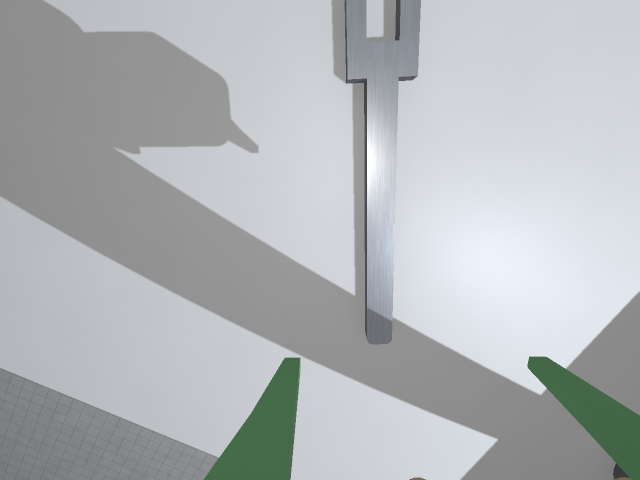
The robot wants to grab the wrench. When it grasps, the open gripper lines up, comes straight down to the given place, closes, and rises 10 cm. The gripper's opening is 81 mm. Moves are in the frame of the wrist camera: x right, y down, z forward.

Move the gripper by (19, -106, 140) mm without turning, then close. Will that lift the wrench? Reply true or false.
true

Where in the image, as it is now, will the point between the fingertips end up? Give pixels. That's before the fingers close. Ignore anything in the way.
(383, 165)
